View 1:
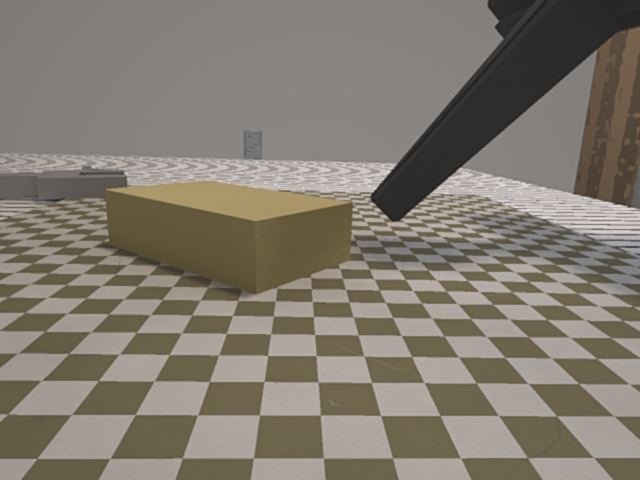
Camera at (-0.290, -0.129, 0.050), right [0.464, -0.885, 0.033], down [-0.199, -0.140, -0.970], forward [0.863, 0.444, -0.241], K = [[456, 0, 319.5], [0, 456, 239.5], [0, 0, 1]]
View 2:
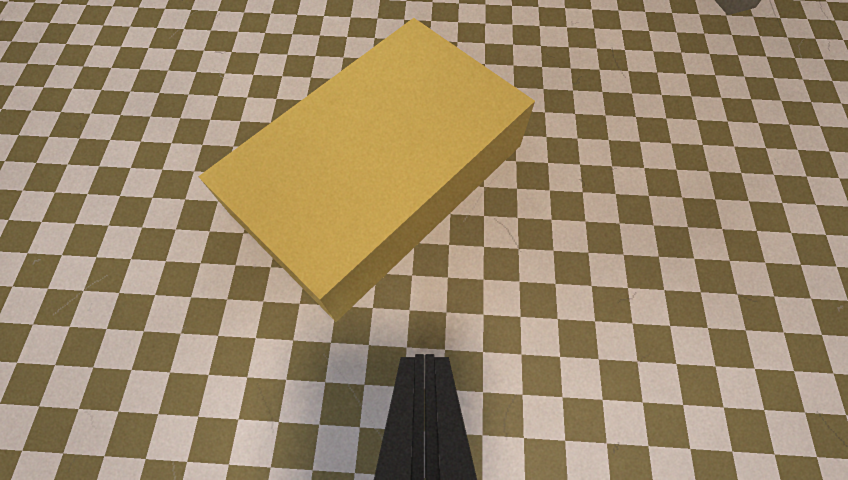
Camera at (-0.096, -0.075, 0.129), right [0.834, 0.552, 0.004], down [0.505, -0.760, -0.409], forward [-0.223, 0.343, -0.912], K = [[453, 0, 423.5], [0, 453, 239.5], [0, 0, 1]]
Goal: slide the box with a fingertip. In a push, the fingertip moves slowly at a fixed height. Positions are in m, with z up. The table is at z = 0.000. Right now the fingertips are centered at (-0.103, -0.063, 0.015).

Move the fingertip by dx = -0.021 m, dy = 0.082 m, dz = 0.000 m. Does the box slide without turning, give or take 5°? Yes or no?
No

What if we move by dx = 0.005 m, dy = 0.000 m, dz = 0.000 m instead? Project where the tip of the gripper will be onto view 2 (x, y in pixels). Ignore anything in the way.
(442, 390)

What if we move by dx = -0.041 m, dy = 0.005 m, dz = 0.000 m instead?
(306, 274)
